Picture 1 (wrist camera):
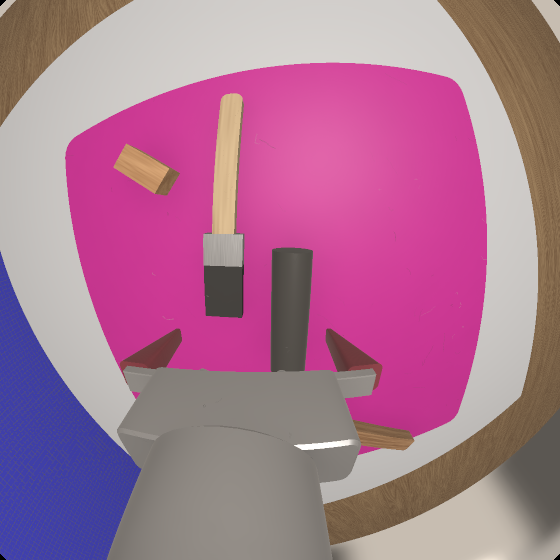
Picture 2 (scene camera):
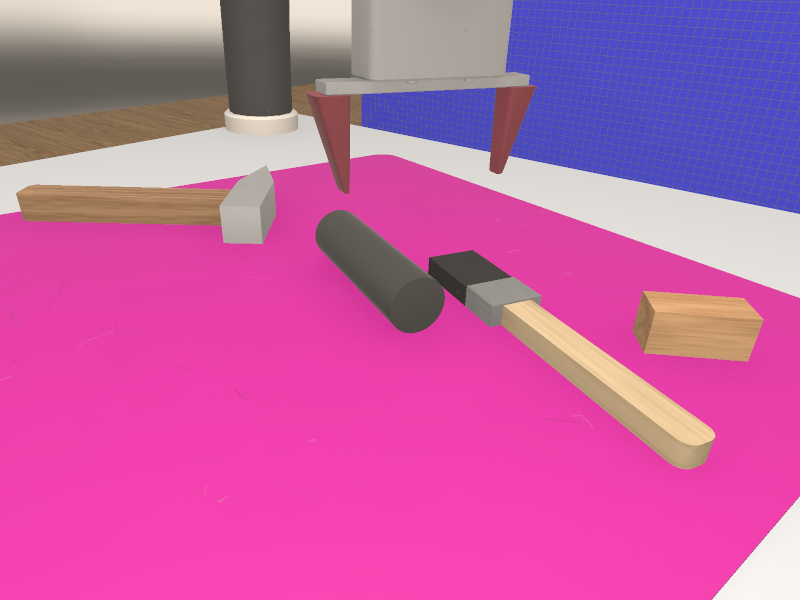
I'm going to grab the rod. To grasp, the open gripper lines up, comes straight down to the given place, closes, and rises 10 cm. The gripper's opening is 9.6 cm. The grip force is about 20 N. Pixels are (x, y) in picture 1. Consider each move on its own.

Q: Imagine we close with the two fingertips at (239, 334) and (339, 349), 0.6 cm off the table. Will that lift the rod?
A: Yes

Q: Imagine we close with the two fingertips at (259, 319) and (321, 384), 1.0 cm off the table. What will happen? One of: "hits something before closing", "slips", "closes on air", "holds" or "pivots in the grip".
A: slips

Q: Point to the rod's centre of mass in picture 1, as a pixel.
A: (290, 315)
